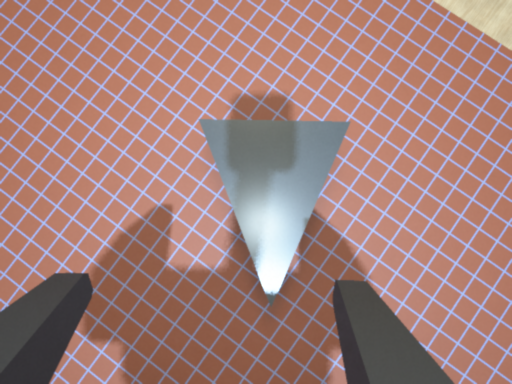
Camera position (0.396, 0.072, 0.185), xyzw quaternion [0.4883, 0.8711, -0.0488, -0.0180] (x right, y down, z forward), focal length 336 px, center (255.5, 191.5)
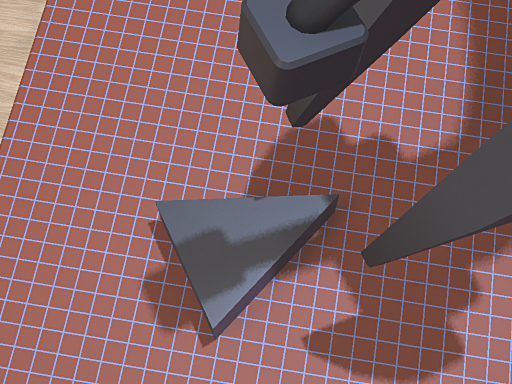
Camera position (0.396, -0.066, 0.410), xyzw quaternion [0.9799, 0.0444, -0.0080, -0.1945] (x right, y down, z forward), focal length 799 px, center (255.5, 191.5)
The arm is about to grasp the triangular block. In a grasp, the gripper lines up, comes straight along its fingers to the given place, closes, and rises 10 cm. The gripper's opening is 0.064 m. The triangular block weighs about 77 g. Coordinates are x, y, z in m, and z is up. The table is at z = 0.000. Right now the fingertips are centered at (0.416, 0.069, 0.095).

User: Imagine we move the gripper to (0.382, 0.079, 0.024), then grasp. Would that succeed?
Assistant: No
